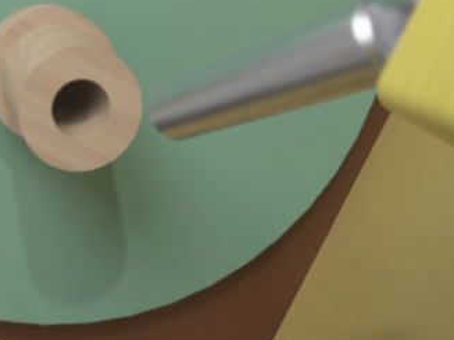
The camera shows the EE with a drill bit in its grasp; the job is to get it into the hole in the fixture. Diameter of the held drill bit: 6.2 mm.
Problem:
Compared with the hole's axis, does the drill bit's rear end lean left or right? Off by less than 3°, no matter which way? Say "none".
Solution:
right
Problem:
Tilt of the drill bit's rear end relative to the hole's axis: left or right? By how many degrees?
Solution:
right, 15°
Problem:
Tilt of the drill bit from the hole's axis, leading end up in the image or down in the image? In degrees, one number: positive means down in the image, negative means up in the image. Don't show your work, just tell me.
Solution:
25
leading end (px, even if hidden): (170, 110)
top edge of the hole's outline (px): (81, 78)
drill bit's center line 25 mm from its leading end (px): (367, 43)
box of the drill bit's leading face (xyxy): [149, 86, 190, 135]
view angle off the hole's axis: 21°
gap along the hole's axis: 12.9 mm
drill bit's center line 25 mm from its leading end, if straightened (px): (308, 216)
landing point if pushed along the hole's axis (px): (130, 80)
